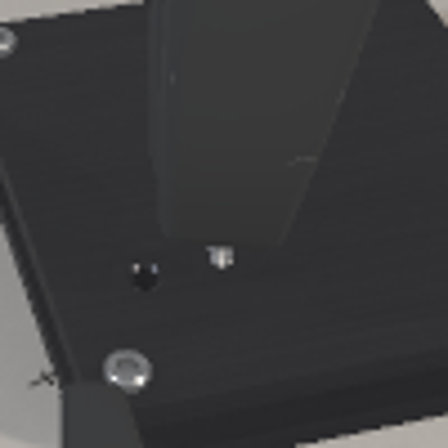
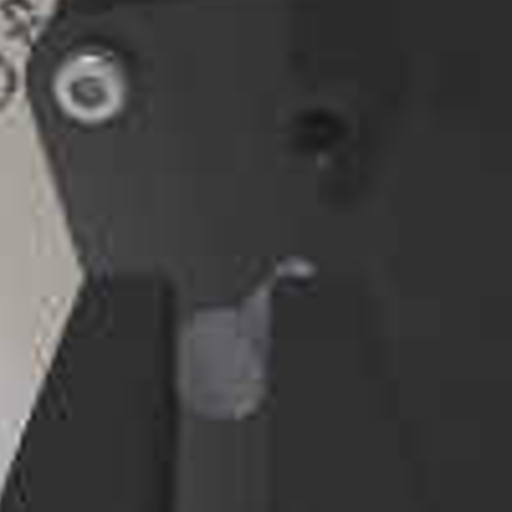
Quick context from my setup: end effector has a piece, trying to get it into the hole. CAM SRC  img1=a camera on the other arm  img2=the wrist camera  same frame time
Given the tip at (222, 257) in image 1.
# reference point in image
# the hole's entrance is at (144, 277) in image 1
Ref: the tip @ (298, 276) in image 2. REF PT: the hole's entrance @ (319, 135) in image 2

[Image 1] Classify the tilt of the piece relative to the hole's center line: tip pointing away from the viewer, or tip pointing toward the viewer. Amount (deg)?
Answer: Can't tell exactly from this view: somewhere between 22 degrees toward and 22 degrees away. A closer look or another angle would help.

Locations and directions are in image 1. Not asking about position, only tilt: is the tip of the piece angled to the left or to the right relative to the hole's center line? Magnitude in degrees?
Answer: Hard to tell from this view: probably between 6 degrees left and 44 degrees right. I'd look again from closer, or from another side.
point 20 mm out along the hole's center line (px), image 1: (150, 161)
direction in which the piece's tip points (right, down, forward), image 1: [0.14, 0.62, 0.77]
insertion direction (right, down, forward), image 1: [0.00, 0.78, 0.62]
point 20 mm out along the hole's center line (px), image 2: (278, 285)
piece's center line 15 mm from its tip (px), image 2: (221, 363)
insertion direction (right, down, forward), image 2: [0.16, -0.40, 0.90]
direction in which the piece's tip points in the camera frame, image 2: [0.37, -0.24, 0.90]
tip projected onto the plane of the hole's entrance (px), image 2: (306, 245)
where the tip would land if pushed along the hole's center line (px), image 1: (219, 281)
